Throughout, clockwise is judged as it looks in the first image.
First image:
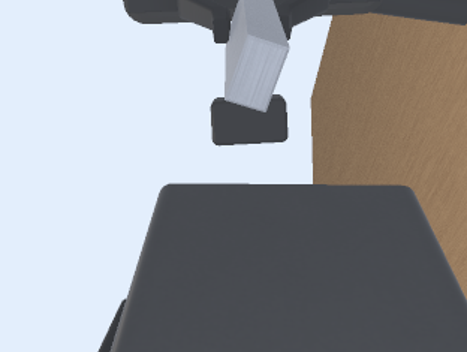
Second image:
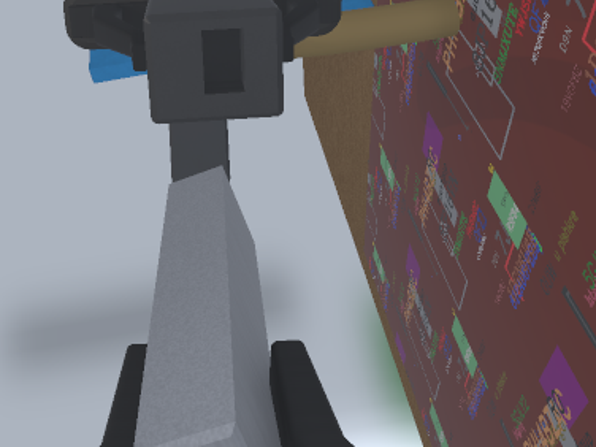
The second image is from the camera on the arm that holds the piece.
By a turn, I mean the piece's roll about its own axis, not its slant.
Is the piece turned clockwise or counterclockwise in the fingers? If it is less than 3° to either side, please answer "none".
Clockwise
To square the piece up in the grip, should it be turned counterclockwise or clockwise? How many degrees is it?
Counterclockwise, 21.9°
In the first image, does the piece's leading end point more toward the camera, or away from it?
Toward
